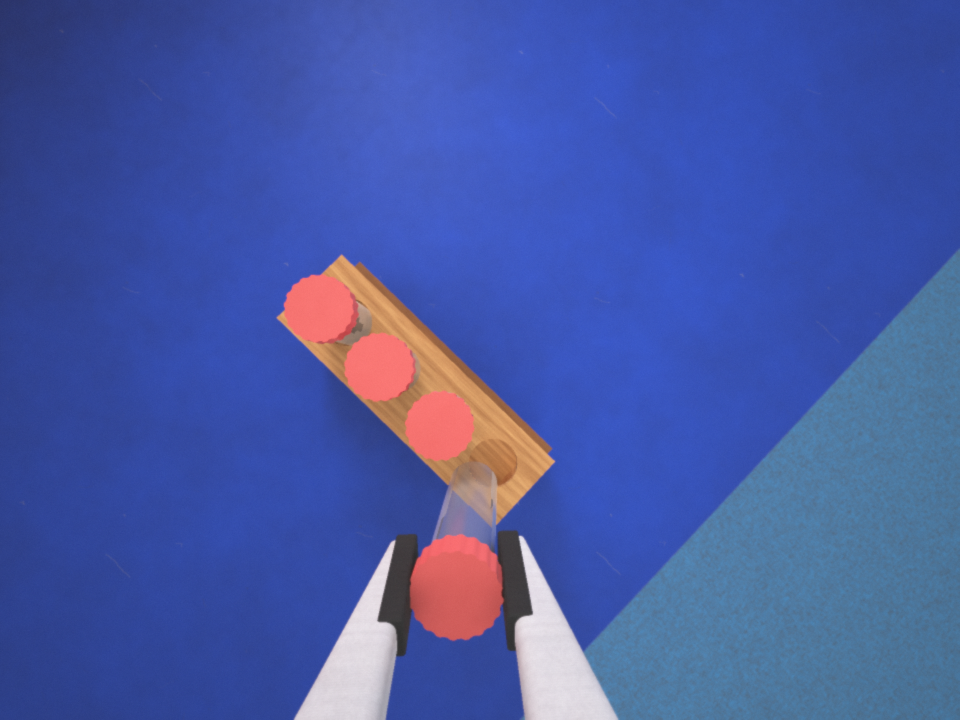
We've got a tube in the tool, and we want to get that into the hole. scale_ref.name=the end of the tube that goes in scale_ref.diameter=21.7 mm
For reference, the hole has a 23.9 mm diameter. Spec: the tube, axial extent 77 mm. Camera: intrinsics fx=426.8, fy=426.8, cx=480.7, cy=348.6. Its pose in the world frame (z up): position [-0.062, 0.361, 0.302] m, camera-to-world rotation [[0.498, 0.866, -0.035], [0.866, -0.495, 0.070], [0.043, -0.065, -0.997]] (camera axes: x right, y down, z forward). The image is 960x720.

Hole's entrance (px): (493, 463)
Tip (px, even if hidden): (473, 483)
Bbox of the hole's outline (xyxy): [468, 438, 517, 488]
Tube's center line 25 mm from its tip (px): (469, 509)
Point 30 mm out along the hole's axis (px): (498, 477)
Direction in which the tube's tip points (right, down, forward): [0.05, -0.10, 0.99]
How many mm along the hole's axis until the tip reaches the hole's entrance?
Hard to tell when looking along the axis: roughly 0 to 20 mm. A look from the side would help.
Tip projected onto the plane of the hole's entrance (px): (473, 477)
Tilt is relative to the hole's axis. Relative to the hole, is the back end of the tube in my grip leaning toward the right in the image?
No
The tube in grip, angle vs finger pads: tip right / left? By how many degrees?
5° right
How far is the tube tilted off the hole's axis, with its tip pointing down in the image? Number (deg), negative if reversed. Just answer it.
-10
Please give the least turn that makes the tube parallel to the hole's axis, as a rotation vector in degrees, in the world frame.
[-9, -6, 0]
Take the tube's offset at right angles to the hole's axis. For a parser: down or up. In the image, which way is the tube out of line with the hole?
down
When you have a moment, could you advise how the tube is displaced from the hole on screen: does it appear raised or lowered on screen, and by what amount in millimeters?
Lowered, 6.6 mm
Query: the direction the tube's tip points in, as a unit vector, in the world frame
[-0.10, 0.16, -0.98]
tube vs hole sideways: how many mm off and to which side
9.8 mm, left
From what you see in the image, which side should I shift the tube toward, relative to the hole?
The right
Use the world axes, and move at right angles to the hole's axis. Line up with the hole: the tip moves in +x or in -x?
-x
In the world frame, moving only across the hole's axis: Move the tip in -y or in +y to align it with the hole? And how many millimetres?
11.8 mm +y
